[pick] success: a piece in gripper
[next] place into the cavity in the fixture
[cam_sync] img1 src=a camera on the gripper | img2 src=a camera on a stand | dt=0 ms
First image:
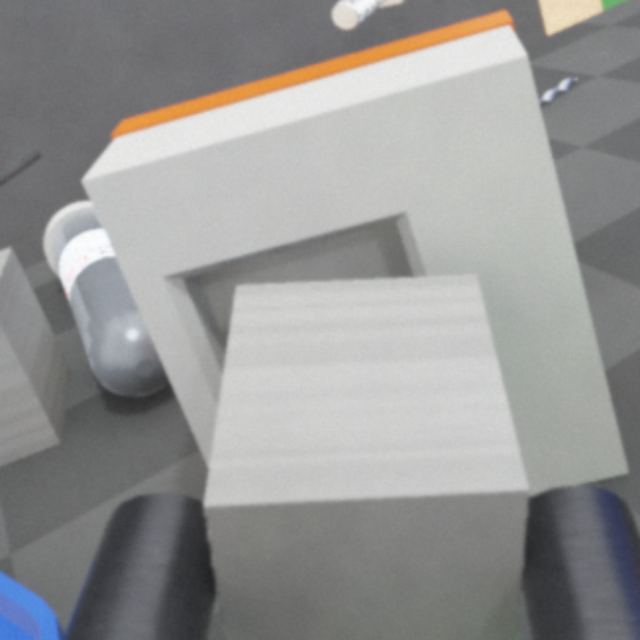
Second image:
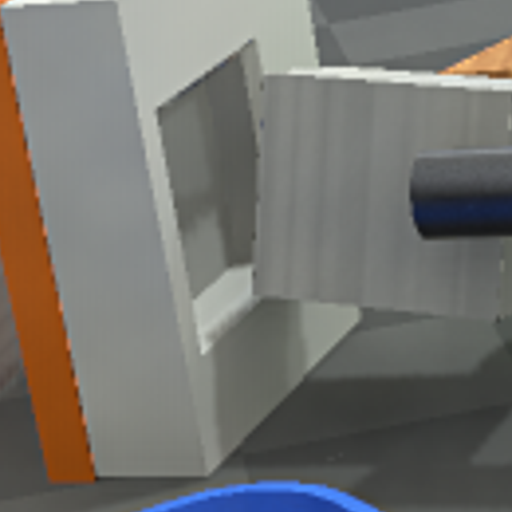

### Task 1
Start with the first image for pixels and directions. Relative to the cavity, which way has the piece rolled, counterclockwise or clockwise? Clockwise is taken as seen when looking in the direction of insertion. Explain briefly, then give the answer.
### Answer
Across its leading end, its midline runs from (247,377) to (473,367)
Matched to the cavity, that would run from (253,400) to (470,344)
So it's rolled about 15° clockwise
=> Clockwise
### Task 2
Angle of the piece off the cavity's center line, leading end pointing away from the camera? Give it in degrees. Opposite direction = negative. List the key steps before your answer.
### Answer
Leading end at (360,372)
30 mm back along its center line: (368,546)
If it were straight, that would be at (355,522)
The difference has a component of 25.3 px away from the camera
At about 6.95 px/mm, that's 25.3 / 6.95 = 3.6 mm
Its tail end leans asin(3.6 / 30) = 7° that way, so its leading end points towards the camera
=> -7
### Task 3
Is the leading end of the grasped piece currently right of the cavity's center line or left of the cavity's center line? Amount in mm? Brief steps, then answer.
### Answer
Leading end at (360,372), cavity at (321,350)
Gap along the axis ≈ 8.5 mm
Pushed straight in, it lands at (361,341)
Its miss has a component of 39.2 px right
Scale that way ≈ 6.61 px/mm
Offset = 39.2 / 6.61 = 5.9 mm
=> 5.9 mm right
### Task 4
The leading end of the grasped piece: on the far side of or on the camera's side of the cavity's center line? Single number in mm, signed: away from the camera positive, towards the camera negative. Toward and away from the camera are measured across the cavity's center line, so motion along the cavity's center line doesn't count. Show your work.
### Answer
The first image: leading end at (360,372), cavity at (321,350)
The second image: leading end at (297,177), cavity at (229,192)
Let g be the gap along the axis, d the offset away from the first image's camera, and s the offset to the right in the first image
s ≈ 5.9 mm
In the first image it looks 2.5 mm out along the axis: 0.53 g + 0.84 d - 0.03 s = 2.5
In the second image it looks 10.2 mm out along the axis: 0.91 g - 0.02 d + 0.42 s = 10.2
Solving: g = 8.4 mm, d = -2.1 mm
=> -2.1
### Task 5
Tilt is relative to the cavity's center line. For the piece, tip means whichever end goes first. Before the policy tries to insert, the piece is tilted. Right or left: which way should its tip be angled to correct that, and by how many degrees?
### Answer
Right, 3 degrees
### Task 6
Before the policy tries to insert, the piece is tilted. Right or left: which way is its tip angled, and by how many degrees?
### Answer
Left, 3 degrees
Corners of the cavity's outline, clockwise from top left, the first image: (179,284), (396,227), (455,412), (254,461)
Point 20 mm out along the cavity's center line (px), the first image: (313,432)
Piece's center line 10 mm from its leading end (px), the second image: (359,183)
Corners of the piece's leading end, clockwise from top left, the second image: (263,71), (340,66), (328,274), (251,295)
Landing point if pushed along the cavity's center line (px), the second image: (245,179)
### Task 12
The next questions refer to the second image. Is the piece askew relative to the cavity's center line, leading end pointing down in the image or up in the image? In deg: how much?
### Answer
7° up
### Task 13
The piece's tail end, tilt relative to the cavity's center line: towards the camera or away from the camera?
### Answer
Away
